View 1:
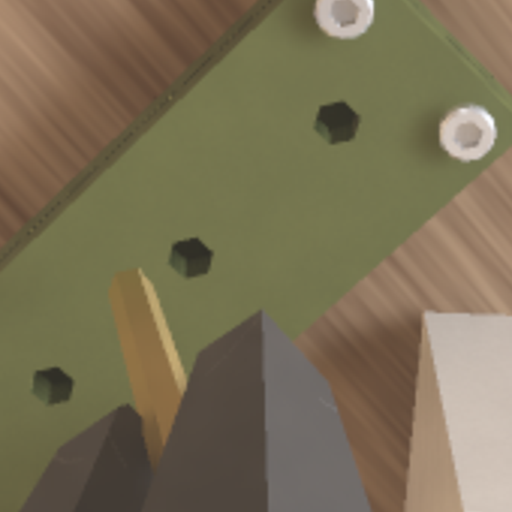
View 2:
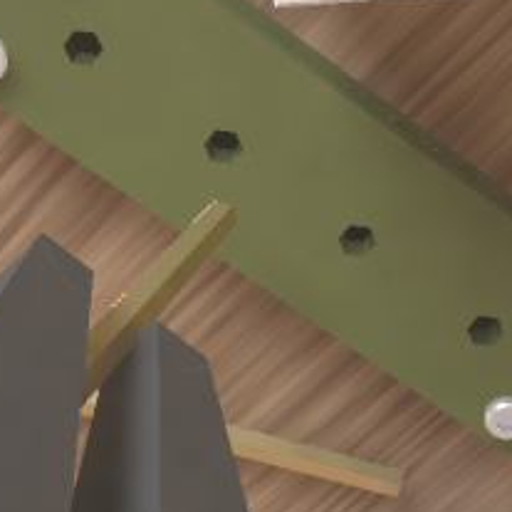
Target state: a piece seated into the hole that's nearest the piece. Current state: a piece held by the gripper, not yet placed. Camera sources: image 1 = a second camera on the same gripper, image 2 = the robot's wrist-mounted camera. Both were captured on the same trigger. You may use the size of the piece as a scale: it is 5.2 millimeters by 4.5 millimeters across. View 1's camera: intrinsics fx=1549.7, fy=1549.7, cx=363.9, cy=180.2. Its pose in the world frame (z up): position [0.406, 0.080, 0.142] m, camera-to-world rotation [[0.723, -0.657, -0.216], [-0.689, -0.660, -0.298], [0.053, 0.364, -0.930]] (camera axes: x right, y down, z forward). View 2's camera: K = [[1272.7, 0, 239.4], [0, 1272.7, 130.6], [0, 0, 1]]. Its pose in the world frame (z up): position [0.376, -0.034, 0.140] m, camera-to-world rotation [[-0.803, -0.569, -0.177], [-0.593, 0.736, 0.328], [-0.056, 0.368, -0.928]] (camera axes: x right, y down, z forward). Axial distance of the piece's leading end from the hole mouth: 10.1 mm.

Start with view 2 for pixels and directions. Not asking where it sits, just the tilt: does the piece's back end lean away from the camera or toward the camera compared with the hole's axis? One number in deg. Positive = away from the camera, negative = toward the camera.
-7

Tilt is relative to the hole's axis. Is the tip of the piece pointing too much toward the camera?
No

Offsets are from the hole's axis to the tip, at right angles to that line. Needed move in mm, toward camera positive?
6.5 mm

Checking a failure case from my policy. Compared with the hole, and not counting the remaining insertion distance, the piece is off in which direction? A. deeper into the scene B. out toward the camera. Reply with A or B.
A
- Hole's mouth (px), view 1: [190, 258]
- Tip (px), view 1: [129, 287]
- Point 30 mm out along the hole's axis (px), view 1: [176, 375]
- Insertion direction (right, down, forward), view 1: [-0.05, -0.36, 0.93]
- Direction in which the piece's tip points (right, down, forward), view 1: [-0.23, -0.20, 0.95]
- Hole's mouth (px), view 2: [223, 147]
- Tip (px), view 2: [220, 217]
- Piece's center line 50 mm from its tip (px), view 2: [99, 351]
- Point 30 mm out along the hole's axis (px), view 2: [207, 237]
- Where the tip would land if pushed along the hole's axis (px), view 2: [225, 187]
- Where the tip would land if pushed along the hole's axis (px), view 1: [137, 252]

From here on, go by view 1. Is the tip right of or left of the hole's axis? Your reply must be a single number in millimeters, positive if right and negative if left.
-6.6
